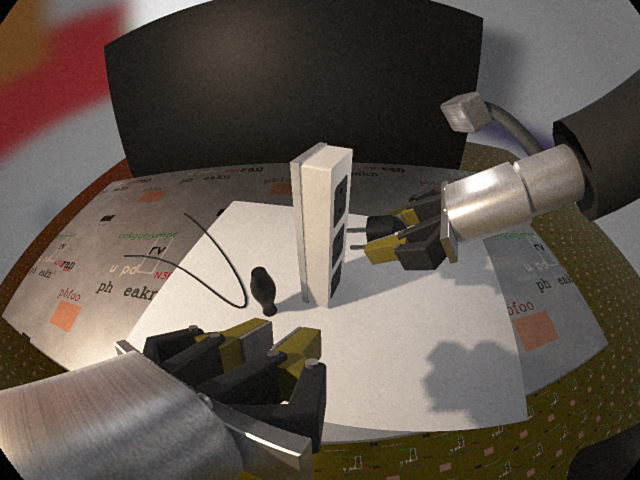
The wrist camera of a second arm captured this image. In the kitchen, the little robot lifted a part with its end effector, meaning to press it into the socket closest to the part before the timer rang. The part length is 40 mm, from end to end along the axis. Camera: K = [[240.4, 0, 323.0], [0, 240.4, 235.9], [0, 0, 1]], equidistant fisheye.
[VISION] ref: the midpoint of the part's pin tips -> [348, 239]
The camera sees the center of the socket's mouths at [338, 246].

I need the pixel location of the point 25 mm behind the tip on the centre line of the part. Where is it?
[376, 238]

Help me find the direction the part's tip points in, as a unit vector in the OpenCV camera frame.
[-0.95, 0.05, 0.31]

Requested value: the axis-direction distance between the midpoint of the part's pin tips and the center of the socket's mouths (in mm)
9.8 mm

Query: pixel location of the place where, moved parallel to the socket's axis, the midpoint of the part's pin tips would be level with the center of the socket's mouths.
[338, 236]

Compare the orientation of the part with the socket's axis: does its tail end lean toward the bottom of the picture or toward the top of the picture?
Up

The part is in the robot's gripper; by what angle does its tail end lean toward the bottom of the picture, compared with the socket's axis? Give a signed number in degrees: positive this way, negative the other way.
-17

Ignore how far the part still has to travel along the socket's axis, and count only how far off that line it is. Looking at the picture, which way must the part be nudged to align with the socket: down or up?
Down

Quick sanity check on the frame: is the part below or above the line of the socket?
Above

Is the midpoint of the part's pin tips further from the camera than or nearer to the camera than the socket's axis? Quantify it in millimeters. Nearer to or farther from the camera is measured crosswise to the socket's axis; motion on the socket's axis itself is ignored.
Hard to tell from this view: somewhere between 22.0 mm nearer and 5.0 mm nearer. I'd look again from closer, or from another side.
